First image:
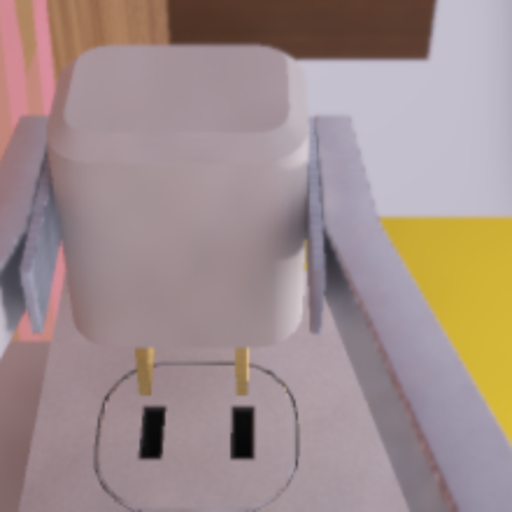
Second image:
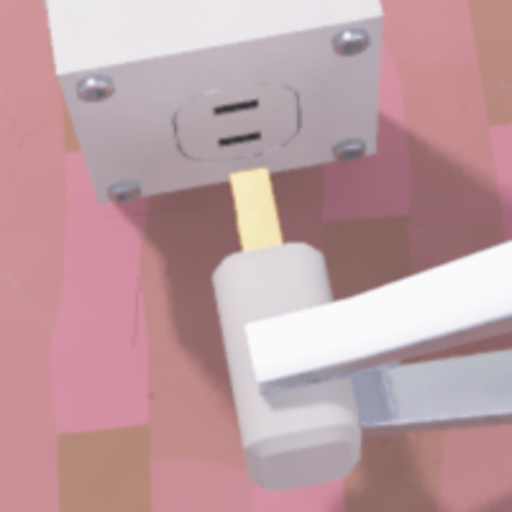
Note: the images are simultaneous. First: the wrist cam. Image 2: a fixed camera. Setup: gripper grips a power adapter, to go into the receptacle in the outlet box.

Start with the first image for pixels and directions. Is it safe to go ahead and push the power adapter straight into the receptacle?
Yes. It's lined up and straight, so slide it straight in.
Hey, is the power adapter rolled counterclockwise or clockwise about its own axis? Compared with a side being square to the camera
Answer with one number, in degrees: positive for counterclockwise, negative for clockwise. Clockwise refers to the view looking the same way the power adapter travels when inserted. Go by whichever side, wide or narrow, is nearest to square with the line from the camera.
-6
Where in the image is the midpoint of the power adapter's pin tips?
(194,376)
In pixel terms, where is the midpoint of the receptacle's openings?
(197,432)
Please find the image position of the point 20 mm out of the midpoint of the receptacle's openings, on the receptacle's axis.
(192,342)
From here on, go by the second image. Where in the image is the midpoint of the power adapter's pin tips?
(250,186)
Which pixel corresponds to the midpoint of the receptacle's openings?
(237,123)
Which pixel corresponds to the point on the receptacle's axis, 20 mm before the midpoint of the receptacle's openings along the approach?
(258,224)
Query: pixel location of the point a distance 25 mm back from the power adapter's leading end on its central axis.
(276,319)
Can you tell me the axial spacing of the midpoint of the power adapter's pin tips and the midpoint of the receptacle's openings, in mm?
12.7
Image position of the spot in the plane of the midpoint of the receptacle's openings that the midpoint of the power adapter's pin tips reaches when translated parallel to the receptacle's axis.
(237,123)
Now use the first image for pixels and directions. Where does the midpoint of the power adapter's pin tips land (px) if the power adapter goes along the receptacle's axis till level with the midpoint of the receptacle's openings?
(197,432)
